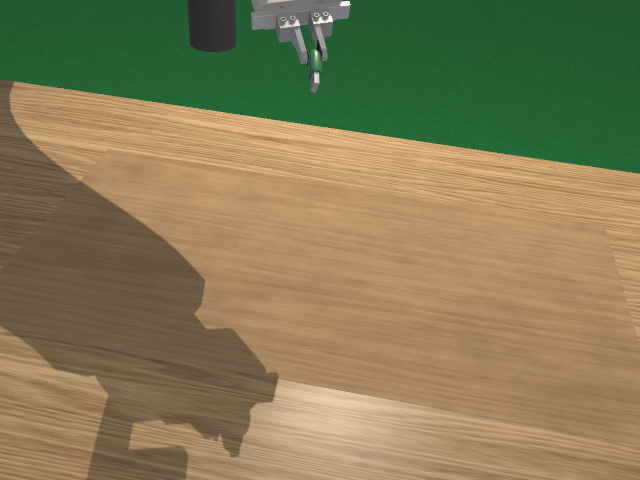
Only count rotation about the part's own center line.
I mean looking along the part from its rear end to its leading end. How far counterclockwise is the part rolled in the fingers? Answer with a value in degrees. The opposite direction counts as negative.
10
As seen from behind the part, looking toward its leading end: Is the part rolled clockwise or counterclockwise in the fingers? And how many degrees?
10 deg counterclockwise
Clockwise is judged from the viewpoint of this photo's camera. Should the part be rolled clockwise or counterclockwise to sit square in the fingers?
Counterclockwise
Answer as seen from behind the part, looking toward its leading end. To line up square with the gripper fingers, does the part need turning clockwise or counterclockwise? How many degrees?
10 deg clockwise
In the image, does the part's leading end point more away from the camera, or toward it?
Toward
